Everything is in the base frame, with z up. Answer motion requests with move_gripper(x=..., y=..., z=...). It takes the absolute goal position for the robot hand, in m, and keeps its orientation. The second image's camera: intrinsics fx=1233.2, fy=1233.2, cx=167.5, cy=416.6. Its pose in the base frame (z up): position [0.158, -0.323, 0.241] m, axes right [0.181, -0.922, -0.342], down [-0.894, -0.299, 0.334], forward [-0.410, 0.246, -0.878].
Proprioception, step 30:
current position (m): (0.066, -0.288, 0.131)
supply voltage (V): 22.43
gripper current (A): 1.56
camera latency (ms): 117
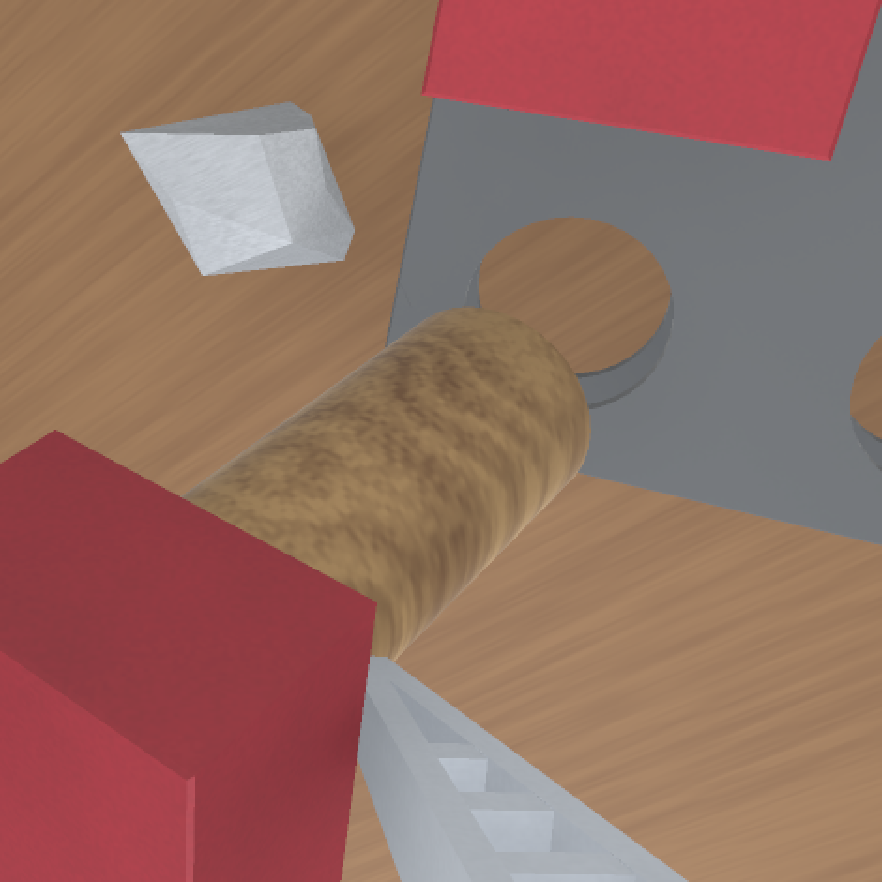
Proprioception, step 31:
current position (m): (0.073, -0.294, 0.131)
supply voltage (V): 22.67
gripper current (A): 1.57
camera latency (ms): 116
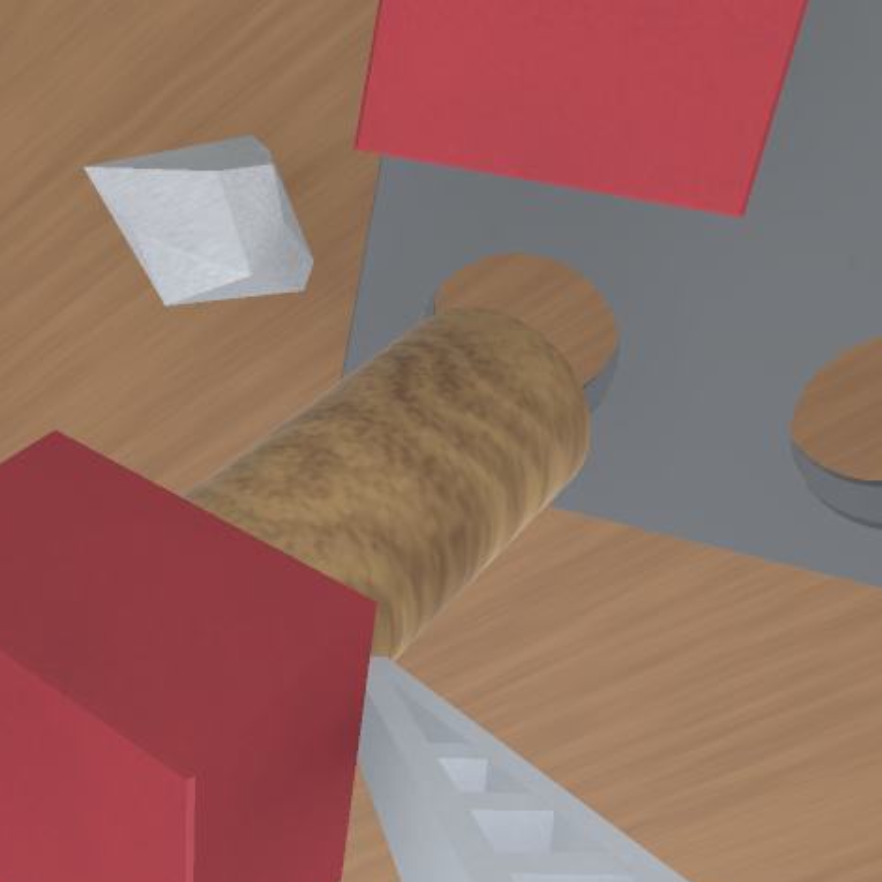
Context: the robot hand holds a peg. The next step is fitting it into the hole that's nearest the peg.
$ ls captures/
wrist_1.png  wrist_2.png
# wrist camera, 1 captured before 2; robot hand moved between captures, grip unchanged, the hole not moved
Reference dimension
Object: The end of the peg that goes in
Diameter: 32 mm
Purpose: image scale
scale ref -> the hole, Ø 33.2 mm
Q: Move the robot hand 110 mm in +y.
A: move_gripper(x=0.073, y=-0.184, z=0.131)
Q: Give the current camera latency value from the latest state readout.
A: 116 ms
